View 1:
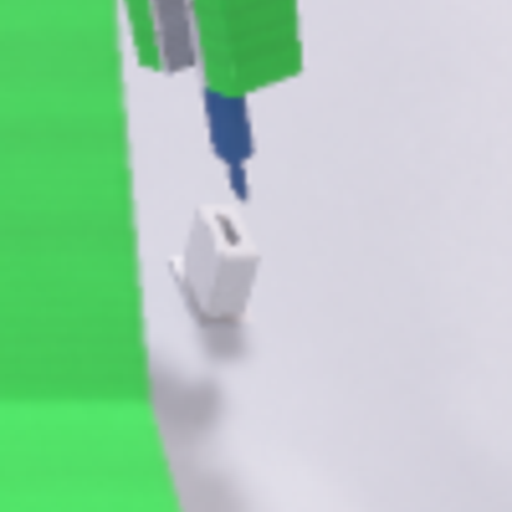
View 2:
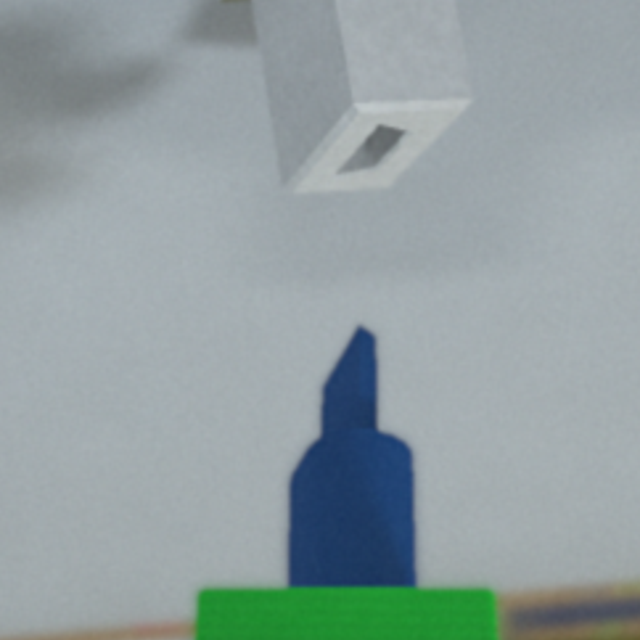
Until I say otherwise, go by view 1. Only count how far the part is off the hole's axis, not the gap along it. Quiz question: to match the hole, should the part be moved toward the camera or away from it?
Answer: Away from it
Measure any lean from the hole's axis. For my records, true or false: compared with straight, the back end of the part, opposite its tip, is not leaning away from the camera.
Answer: False
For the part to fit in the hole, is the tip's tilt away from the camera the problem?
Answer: No
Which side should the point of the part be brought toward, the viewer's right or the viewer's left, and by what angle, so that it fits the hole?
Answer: The viewer's left, 23°
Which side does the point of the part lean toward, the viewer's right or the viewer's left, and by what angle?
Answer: The viewer's right, 23°
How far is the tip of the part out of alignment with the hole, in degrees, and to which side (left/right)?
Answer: 23 degrees, right
